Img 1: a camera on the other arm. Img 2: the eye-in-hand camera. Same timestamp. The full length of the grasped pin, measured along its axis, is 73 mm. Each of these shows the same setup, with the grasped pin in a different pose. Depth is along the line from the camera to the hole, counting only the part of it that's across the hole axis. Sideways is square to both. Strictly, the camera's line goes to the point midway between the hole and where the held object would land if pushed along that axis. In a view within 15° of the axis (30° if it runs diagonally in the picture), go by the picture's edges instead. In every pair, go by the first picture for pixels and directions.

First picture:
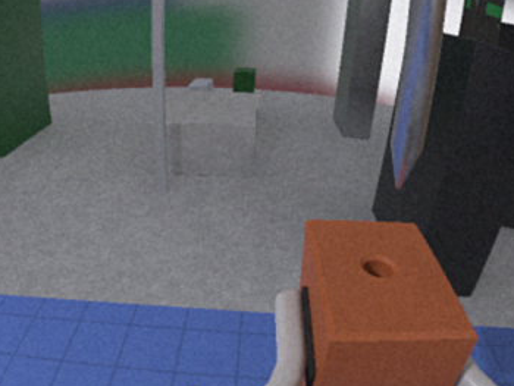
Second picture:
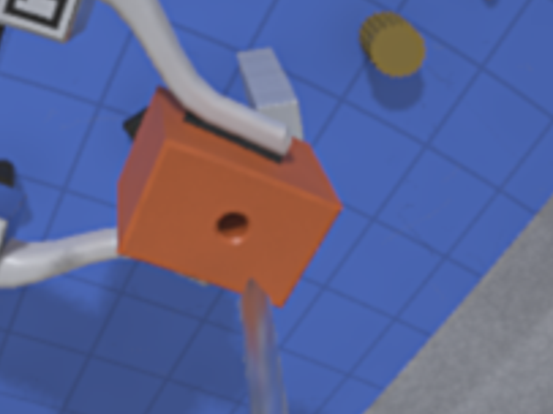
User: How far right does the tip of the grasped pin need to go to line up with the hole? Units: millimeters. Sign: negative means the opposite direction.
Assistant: 0
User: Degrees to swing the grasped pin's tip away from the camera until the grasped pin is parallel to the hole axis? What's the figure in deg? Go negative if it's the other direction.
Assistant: -4
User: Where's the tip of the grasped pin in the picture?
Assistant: (398, 187)
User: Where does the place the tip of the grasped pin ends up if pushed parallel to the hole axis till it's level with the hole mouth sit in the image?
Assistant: (382, 259)

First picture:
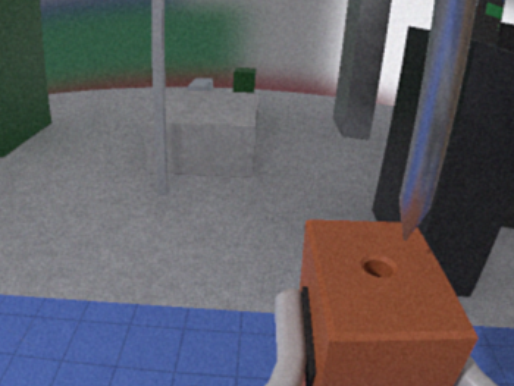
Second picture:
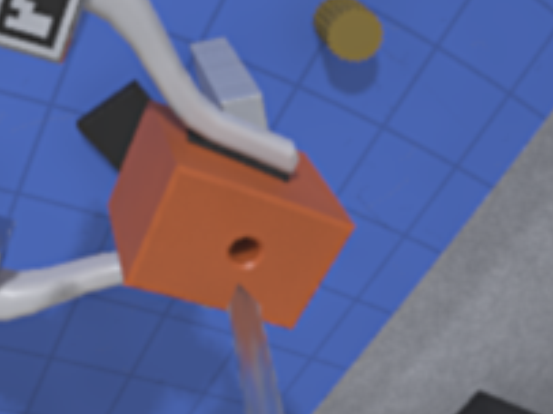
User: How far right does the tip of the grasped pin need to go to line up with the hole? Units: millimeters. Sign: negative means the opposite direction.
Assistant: -4
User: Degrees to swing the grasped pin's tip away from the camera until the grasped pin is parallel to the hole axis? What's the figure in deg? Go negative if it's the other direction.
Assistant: -9
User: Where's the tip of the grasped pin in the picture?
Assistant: (405, 239)
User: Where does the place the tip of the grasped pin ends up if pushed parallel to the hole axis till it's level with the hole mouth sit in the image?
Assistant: (396, 271)
